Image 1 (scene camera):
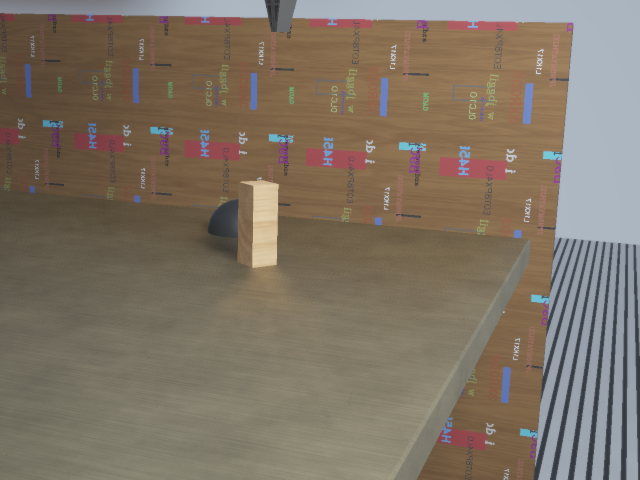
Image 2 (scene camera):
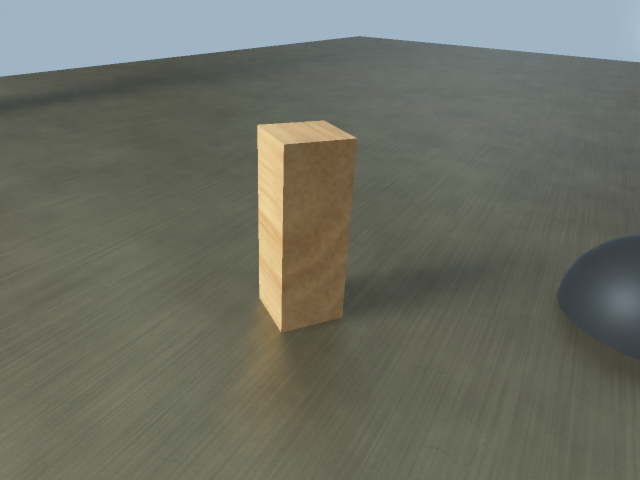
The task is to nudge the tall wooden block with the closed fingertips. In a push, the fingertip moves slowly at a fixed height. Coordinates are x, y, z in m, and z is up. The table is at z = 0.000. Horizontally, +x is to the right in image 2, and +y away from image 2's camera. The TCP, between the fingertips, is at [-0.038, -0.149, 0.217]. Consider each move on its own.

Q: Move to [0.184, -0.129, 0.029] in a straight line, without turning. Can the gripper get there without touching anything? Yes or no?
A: No

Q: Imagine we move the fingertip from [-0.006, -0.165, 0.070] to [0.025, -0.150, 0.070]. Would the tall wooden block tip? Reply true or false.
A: true
